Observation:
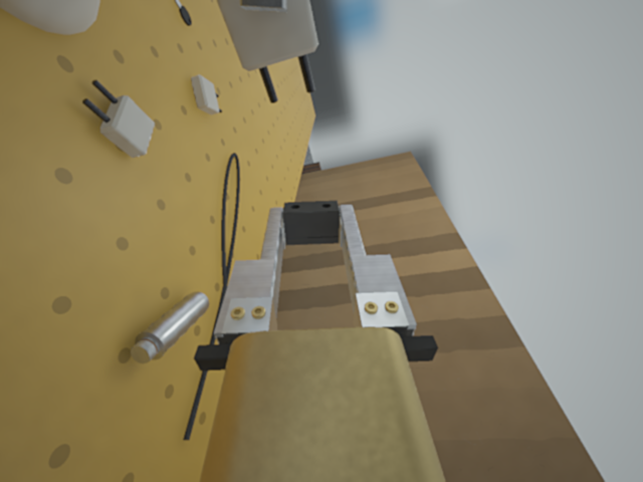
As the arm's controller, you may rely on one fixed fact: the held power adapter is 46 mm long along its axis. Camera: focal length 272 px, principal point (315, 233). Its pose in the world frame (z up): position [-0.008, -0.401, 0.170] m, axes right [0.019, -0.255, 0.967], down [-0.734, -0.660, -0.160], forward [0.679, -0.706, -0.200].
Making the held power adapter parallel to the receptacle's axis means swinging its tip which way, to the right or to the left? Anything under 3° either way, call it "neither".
left
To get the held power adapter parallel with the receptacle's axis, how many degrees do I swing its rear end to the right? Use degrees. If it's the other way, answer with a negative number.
13
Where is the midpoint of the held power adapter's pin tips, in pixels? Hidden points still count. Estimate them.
(292, 96)
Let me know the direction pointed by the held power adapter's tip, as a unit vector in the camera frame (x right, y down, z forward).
[0.25, 0.69, 0.68]
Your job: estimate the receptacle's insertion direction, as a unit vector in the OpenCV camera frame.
[0.03, 0.84, 0.55]
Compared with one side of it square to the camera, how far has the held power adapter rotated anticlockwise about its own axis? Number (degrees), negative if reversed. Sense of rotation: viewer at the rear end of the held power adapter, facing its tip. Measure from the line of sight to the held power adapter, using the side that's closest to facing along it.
-7
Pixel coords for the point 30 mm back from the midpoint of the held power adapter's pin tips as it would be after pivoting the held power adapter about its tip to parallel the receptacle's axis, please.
(287, 21)
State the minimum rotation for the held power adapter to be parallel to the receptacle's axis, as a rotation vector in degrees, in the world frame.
[12, 0, -12]
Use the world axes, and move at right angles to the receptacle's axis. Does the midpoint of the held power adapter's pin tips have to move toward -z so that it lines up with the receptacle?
no
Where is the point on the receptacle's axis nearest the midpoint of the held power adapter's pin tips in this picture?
(306, 97)
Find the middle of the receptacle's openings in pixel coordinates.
(310, 206)
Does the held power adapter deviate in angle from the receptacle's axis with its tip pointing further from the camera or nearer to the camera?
further
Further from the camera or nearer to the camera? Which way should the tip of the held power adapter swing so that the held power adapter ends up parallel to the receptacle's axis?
nearer
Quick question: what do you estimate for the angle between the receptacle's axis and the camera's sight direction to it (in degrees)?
63°
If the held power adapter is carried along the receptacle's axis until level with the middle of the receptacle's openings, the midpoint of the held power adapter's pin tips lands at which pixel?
(299, 204)
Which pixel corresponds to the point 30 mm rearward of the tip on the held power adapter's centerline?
(271, 23)
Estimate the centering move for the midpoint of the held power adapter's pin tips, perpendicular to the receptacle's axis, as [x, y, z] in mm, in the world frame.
[-2.7, -1.0, 7.2]
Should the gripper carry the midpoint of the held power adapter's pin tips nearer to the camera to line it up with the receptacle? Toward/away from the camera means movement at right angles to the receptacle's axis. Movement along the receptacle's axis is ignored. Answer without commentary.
yes
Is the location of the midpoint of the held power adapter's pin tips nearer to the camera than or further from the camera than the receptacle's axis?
further
